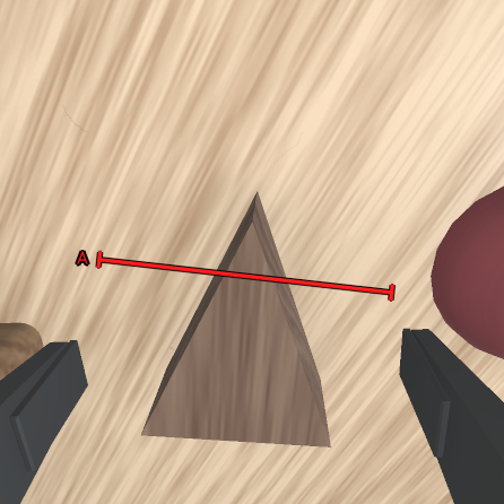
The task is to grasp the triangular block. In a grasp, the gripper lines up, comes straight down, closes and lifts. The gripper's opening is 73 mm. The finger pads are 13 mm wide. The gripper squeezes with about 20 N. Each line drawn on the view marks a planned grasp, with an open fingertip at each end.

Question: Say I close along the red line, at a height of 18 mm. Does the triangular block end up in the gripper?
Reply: Yes
